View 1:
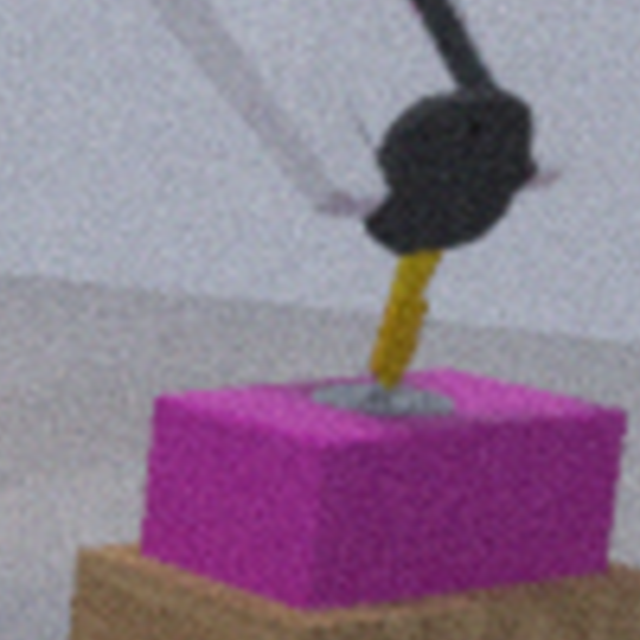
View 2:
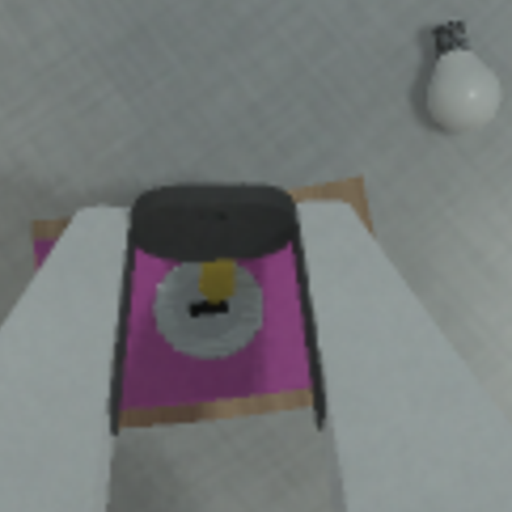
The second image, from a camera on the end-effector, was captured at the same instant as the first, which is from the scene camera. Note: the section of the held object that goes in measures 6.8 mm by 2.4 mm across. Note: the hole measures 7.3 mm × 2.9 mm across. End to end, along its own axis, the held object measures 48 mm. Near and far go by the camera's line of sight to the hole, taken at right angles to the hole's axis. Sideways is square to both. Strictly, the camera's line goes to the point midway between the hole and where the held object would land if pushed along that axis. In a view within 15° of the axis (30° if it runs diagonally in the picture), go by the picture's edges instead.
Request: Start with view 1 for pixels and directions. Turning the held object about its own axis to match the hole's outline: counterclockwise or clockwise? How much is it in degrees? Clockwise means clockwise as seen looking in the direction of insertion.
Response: Can't tell exactly from this view: probably between 3 degrees clockwise and 26 degrees counterclockwise. A closer look or another angle would help.
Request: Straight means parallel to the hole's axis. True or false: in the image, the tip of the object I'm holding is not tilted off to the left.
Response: False
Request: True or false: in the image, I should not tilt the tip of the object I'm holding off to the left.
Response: True
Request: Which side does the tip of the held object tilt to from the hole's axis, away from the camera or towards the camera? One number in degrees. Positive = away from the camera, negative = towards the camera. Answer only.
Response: 18
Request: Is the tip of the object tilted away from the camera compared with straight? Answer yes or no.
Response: yes
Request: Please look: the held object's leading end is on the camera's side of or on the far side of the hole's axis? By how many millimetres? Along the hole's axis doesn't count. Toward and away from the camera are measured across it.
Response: Camera's side, 2.8 mm
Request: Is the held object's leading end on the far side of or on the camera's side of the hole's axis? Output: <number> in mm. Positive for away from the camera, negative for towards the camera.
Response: -2.8
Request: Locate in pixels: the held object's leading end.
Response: (386, 385)
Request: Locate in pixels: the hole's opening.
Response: (383, 396)
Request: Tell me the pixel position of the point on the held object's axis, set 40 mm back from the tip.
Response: (456, 143)
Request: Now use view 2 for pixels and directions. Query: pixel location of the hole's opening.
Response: (208, 307)
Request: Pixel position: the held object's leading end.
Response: (215, 295)
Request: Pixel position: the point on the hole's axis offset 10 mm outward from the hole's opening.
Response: (202, 308)
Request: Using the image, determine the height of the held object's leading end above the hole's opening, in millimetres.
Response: 2.4 mm
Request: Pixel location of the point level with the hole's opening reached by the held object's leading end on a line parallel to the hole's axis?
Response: (216, 295)
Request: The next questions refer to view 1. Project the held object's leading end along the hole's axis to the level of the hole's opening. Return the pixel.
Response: (385, 400)
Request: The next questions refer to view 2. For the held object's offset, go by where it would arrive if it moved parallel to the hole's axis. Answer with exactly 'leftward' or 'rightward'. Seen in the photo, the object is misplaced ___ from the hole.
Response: rightward
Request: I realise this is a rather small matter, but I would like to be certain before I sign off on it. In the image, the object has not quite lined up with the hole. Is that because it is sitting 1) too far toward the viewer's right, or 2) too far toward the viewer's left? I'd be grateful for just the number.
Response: 1
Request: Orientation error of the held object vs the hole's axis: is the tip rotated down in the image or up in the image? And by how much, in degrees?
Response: Down, 19 degrees
